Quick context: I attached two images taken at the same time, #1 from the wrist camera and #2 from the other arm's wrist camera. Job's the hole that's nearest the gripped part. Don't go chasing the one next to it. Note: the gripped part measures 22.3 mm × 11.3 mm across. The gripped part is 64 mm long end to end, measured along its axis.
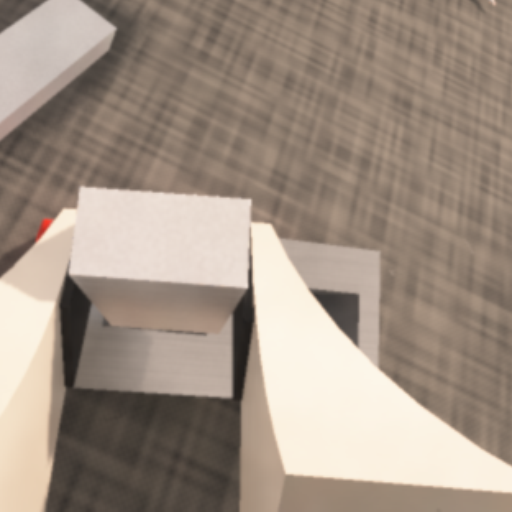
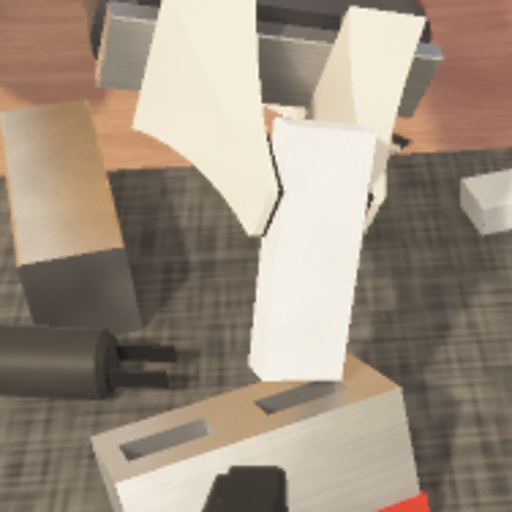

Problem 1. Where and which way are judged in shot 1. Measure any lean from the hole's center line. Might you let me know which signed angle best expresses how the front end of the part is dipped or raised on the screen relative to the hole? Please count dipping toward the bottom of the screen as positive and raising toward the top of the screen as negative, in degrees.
+7.2°
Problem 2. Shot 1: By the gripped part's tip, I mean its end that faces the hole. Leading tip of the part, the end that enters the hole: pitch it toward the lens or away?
Toward the lens
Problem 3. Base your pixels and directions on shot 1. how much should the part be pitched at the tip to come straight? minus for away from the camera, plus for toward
+17.3°
